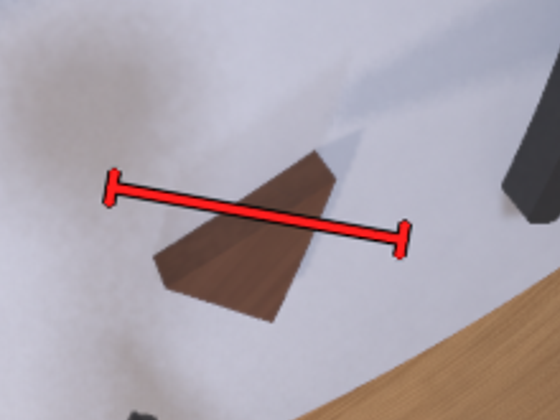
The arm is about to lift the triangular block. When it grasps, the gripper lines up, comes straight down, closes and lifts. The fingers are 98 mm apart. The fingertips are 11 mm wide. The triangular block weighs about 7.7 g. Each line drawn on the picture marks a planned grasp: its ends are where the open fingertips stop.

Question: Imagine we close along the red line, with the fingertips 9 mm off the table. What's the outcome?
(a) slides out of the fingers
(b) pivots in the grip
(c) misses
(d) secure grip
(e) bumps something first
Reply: d
